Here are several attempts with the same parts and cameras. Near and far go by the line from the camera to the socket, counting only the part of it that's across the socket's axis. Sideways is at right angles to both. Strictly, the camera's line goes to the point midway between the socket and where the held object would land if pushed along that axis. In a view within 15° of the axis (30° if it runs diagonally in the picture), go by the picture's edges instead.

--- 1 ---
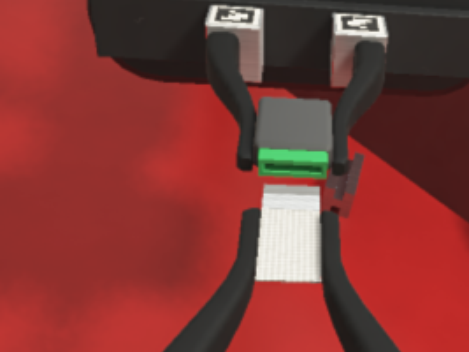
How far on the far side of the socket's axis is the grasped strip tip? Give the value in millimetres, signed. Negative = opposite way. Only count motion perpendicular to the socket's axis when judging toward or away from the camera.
0.0
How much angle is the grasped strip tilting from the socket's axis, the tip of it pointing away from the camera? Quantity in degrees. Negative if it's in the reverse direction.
0
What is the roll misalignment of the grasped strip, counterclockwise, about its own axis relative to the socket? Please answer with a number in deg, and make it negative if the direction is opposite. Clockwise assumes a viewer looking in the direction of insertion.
0
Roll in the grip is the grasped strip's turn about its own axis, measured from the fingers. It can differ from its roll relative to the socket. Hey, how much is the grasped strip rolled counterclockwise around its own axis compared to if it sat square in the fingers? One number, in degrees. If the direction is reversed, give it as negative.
0
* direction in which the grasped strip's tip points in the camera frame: [-0.06, -0.64, 0.77]

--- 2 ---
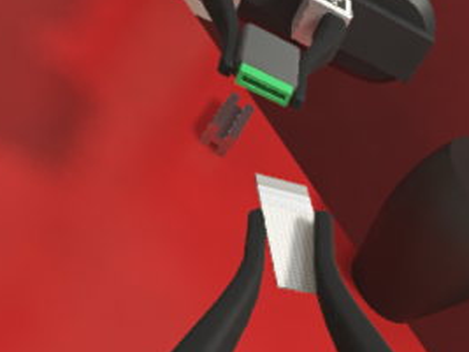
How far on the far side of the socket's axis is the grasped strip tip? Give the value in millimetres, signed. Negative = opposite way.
-9.1
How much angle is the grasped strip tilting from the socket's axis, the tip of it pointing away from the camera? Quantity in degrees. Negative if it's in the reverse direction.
-5
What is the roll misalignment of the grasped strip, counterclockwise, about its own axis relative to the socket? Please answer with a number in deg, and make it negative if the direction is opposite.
2
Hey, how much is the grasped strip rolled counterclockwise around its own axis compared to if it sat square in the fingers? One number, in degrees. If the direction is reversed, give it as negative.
-23
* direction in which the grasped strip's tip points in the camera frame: [-0.23, -0.73, 0.64]

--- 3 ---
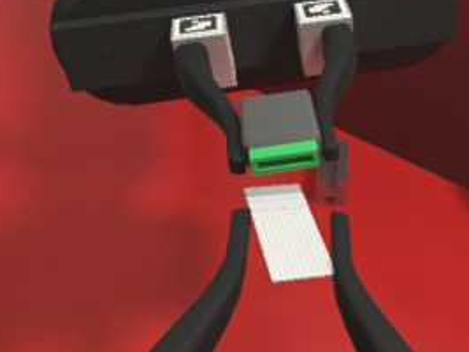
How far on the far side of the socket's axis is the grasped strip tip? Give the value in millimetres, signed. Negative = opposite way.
0.1
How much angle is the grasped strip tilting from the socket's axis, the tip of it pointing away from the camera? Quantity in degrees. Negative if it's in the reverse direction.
0
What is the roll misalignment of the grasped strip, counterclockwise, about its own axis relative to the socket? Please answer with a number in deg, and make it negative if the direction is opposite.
-9
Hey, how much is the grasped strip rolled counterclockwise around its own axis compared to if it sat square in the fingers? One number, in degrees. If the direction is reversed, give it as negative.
0
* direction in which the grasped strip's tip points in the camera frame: [-0.28, -0.61, 0.74]

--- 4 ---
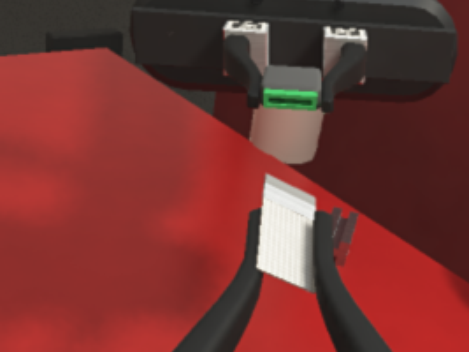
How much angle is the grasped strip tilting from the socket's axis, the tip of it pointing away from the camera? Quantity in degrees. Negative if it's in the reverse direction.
-10
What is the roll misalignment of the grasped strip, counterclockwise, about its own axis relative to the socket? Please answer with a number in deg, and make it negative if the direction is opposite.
-27
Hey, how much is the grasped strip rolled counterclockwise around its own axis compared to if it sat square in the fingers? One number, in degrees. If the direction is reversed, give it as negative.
-27
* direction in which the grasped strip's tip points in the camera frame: [-0.06, -0.64, 0.77]

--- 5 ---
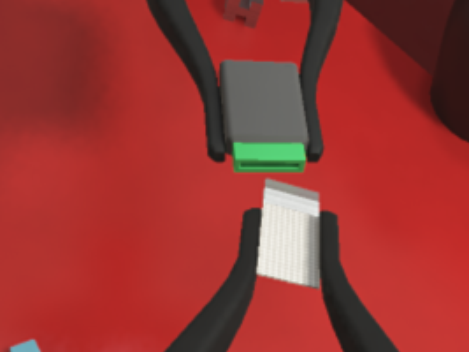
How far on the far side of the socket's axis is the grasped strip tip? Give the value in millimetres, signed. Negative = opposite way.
1.0
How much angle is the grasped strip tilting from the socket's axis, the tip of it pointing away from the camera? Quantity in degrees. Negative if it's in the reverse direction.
21
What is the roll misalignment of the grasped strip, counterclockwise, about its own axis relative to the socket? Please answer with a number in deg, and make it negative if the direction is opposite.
-11
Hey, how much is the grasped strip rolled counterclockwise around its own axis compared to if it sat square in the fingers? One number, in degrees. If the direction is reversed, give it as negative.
-15
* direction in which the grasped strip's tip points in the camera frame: [-0.06, -0.64, 0.77]

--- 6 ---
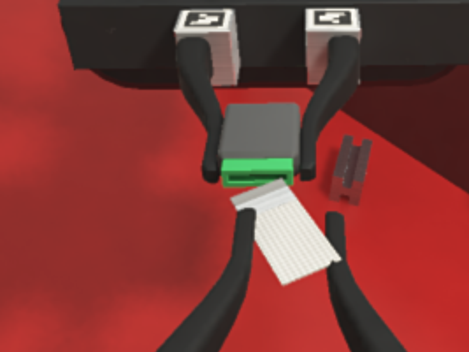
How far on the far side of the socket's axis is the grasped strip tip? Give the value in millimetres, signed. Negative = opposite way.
-0.4
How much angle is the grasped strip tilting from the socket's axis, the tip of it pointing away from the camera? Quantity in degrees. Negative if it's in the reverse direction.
6
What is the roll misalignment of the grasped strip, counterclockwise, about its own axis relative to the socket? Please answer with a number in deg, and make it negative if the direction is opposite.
10
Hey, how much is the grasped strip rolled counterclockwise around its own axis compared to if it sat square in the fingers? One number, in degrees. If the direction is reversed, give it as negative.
15
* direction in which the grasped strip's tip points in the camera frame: [-0.43, -0.57, 0.71]

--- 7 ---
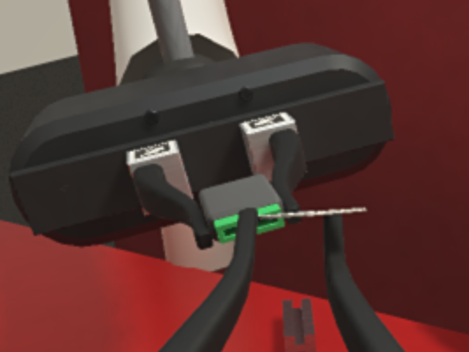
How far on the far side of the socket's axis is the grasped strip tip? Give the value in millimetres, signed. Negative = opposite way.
-3.4
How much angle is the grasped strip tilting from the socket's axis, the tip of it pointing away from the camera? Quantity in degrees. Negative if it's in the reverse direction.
11
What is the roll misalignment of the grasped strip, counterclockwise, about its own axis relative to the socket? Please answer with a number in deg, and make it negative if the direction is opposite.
-13
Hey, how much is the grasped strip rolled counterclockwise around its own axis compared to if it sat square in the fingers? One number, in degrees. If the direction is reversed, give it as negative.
8
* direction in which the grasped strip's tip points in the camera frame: [-0.48, -0.05, 0.87]

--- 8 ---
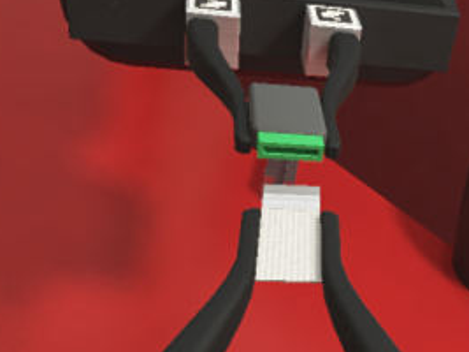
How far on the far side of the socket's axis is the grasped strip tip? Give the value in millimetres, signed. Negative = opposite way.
-2.3
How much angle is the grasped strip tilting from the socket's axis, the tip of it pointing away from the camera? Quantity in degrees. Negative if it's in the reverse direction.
1
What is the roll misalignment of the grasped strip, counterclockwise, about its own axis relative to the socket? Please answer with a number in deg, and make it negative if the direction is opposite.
4
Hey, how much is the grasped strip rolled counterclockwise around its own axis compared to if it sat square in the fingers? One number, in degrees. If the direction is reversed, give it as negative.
0
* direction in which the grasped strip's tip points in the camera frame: [-0.06, -0.64, 0.77]
